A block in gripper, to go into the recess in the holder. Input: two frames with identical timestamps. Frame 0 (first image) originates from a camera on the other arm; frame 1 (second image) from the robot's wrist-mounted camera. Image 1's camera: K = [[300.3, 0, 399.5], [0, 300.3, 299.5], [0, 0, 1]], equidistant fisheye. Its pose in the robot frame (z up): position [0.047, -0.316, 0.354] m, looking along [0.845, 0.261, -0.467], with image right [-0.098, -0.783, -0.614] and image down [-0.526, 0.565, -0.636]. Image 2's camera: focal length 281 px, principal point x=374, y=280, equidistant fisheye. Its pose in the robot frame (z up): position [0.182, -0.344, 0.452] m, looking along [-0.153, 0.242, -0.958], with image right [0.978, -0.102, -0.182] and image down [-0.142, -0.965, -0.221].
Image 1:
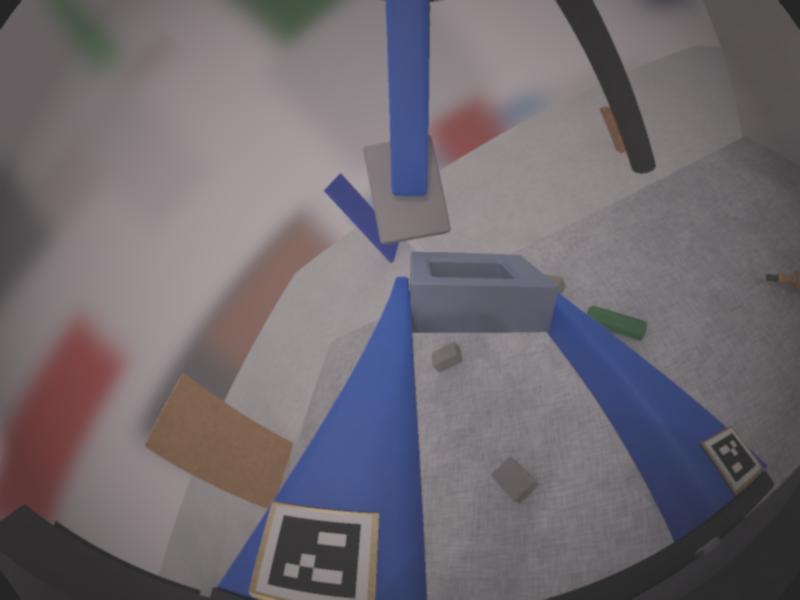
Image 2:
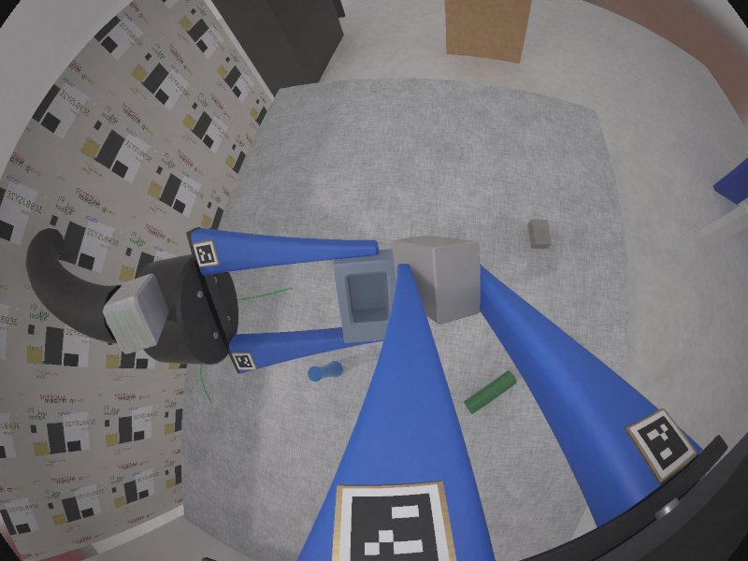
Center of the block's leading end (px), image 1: x=415, y=238
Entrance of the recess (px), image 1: x=470, y=267
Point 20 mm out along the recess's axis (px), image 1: x=474, y=218
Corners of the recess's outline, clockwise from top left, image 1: x=429, y=258, x=500, y=260, x=517, y=277, x=433, y=275
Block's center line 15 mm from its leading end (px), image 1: x=409, y=208
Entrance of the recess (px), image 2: x=369, y=300
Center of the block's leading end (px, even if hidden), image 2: x=413, y=266
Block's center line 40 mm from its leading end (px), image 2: x=451, y=279
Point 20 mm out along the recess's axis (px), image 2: x=370, y=317
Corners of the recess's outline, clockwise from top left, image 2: x=347, y=276, x=387, y=273, x=389, y=321, x=352, y=324
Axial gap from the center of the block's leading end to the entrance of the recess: 5.7 mm
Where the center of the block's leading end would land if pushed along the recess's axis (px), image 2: x=411, y=262
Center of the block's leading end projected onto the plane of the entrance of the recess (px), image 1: x=415, y=249

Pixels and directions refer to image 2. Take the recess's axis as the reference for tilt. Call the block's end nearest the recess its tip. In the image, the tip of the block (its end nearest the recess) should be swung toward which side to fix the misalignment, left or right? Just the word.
right

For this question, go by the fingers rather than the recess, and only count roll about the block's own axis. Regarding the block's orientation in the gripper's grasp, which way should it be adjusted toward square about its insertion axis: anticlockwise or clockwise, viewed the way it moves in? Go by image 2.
Clockwise

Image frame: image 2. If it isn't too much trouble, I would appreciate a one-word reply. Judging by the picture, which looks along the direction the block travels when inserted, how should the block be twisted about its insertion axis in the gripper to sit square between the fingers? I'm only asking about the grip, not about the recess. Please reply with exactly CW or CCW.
CW

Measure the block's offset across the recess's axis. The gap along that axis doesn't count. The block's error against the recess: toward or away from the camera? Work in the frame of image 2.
Toward

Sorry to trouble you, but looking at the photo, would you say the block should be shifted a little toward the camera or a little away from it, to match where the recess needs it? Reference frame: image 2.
away

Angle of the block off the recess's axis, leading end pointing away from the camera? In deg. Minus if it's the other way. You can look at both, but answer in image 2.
9

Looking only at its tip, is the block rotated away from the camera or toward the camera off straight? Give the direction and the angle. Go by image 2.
Away from the camera, 9°
